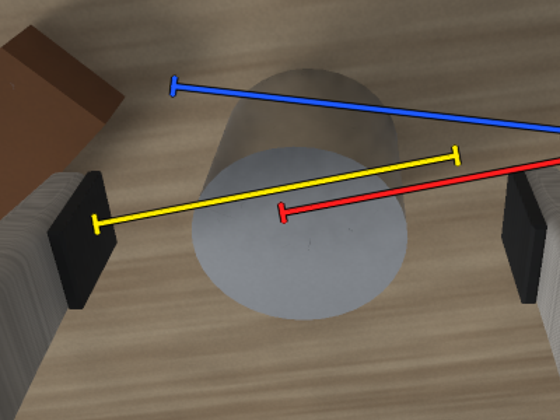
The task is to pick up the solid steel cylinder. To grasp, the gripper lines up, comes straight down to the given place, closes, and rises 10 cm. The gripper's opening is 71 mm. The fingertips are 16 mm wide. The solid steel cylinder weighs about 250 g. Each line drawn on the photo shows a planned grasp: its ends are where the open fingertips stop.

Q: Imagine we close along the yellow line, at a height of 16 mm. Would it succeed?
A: Yes.
